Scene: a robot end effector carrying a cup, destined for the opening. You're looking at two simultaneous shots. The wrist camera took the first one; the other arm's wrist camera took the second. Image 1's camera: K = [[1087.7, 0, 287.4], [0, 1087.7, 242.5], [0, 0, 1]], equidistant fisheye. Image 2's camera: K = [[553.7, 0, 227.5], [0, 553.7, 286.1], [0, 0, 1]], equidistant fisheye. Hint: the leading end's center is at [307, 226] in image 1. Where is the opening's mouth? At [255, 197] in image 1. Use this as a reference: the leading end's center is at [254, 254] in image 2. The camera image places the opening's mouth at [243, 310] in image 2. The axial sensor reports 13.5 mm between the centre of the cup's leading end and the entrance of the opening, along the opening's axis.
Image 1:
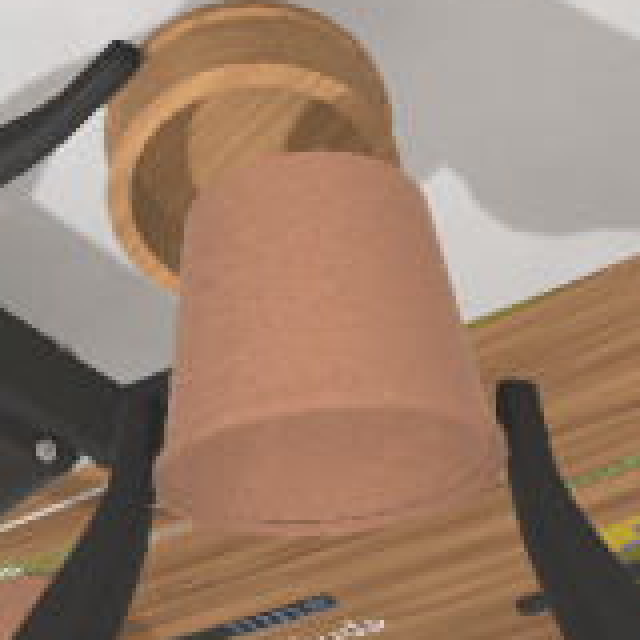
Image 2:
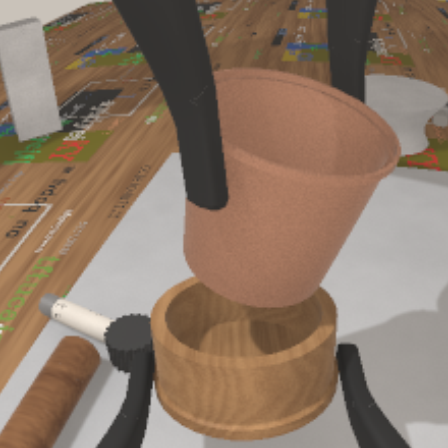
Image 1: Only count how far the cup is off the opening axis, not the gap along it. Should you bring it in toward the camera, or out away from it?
Out away from it
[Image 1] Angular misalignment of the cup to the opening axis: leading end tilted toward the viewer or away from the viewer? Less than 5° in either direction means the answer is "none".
toward
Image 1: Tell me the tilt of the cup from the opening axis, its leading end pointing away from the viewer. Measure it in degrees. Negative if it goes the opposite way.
-20
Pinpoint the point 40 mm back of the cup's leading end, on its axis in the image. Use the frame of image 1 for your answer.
[329, 455]
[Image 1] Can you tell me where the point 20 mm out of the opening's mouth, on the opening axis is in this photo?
[263, 266]
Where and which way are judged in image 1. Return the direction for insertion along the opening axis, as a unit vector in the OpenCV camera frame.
[-0.09, -0.58, 0.81]
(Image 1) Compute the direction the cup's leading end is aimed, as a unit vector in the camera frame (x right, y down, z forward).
[-0.07, -0.83, 0.55]
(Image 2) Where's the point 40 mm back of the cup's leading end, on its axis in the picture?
[292, 129]
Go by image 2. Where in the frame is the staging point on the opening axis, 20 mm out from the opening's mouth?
[240, 245]
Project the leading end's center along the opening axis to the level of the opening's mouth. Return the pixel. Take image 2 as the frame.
[255, 296]
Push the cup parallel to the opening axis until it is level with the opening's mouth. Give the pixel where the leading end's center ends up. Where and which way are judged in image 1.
[299, 182]
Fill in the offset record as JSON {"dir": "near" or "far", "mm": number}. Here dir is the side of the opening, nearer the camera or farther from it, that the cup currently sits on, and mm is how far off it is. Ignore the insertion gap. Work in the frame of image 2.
{"dir": "far", "mm": 7.3}
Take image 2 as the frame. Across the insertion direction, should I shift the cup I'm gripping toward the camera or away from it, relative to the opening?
I should shift it toward the camera.
